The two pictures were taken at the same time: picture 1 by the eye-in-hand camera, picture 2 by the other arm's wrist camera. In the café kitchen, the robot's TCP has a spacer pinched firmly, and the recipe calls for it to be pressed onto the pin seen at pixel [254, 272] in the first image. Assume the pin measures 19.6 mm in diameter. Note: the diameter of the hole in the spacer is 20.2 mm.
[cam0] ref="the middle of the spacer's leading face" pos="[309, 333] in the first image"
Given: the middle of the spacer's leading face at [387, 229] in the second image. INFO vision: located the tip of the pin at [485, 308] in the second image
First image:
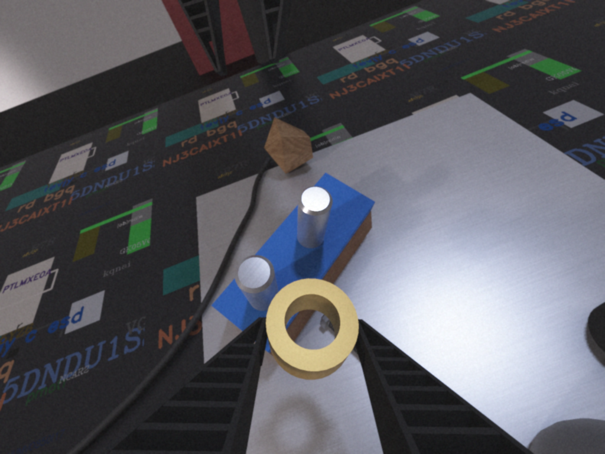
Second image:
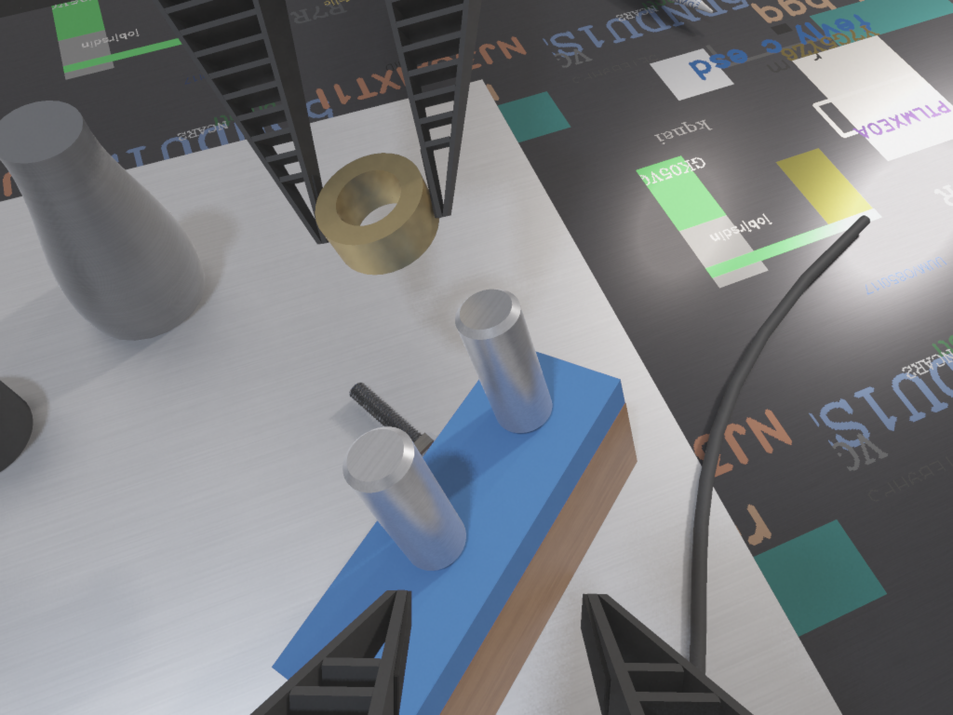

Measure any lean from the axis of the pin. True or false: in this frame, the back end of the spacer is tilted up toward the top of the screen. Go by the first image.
True
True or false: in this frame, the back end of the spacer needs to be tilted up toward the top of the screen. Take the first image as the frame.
False
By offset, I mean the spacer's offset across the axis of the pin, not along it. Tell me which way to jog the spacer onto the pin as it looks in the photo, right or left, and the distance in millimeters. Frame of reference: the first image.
Left, 26.3 millimeters
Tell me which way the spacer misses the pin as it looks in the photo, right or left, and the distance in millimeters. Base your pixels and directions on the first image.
Right, 26.3 millimeters
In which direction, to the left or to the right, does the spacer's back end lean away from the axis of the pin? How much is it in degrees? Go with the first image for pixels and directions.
right, 1°
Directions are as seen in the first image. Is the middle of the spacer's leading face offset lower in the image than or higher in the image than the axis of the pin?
lower
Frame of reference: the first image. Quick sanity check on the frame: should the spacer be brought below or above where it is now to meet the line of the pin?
Above
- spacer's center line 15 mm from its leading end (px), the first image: [312, 320]
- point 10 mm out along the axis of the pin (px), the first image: [251, 265]
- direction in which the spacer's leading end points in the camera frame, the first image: [-0.04, 0.61, 0.79]
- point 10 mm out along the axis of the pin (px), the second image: [476, 284]
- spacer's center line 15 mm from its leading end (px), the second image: [368, 198]
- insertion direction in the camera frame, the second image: [0.27, 0.62, 0.74]
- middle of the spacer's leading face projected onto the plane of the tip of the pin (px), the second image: [402, 260]
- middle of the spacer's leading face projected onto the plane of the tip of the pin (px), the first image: [308, 336]
